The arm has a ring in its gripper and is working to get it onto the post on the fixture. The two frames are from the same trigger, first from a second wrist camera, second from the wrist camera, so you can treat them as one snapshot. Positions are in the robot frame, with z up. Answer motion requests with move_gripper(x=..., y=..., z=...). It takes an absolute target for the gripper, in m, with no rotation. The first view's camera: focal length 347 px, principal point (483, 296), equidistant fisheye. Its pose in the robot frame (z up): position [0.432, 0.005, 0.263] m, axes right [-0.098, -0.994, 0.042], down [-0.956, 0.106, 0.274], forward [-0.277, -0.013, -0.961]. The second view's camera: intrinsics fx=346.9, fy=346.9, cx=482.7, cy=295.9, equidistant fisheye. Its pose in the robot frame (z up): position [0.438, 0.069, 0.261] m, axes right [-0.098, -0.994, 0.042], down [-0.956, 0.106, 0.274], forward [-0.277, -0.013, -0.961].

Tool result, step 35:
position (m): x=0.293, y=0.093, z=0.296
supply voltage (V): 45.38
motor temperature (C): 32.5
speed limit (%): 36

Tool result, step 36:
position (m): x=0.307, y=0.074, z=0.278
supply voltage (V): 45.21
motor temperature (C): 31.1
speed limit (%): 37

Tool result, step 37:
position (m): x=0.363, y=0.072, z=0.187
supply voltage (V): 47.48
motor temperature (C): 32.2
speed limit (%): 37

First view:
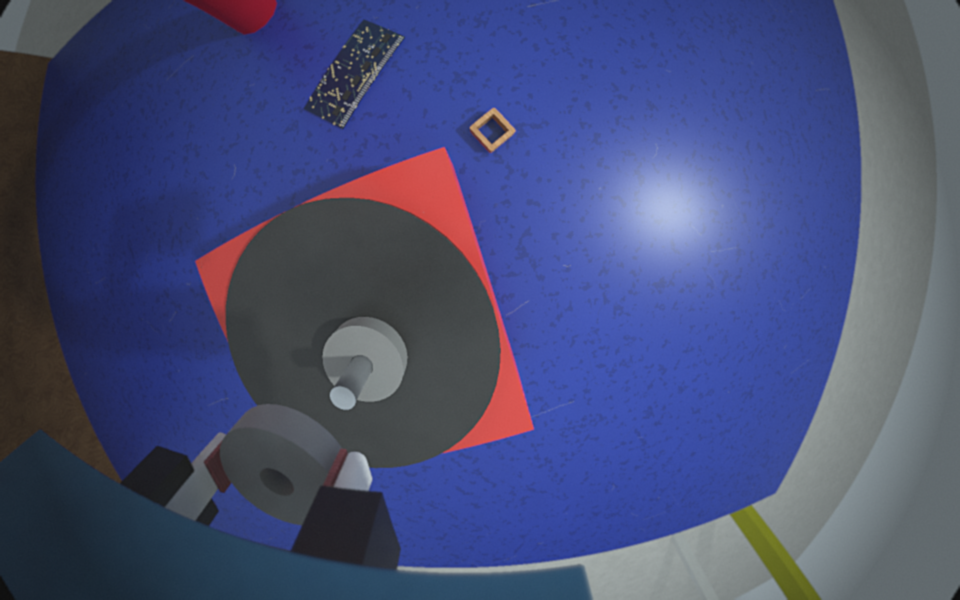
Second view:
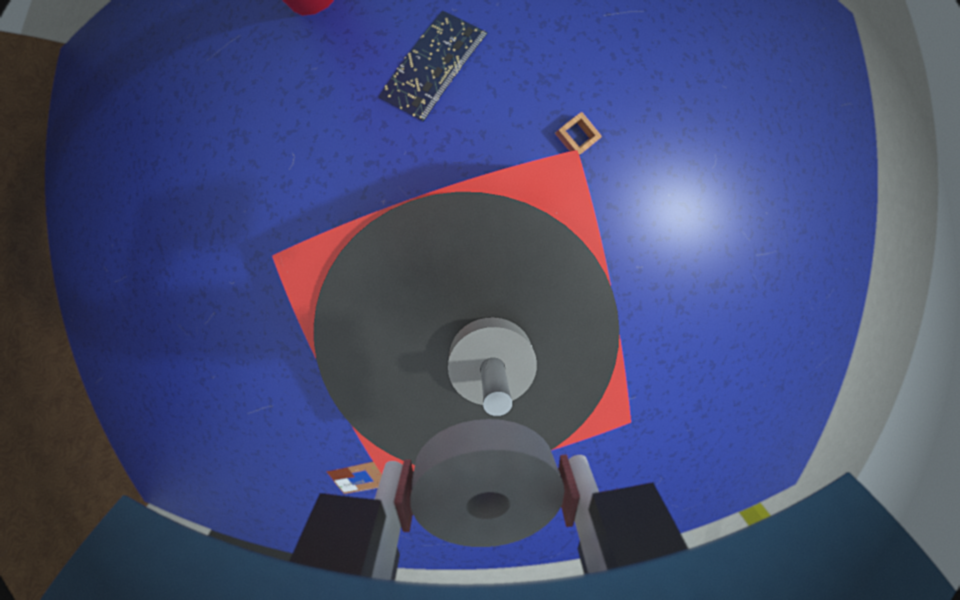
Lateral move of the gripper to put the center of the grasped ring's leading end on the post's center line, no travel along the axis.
move_gripper(x=0.362, y=0.065, z=0.187)
